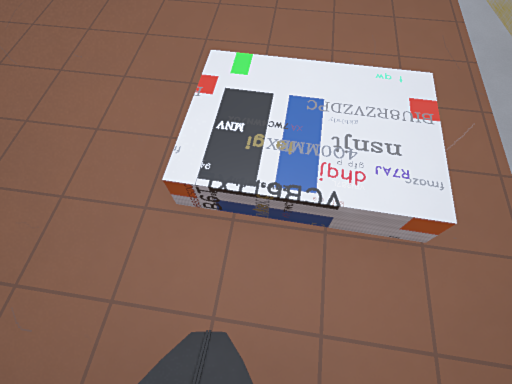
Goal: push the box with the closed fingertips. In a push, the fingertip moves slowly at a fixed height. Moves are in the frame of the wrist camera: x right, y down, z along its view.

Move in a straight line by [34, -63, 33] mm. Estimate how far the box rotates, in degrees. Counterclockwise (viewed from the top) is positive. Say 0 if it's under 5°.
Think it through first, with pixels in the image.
The push goes from [209, 338] to [294, 165].
In the image, it goes mostly up.
The center of mass is at [307, 136].
The push's line passes through the center of mass.
Pushing up, through the center of mass, slides it with almost no turn.
Answer: 0

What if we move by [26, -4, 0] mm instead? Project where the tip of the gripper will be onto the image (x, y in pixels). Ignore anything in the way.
[285, 325]
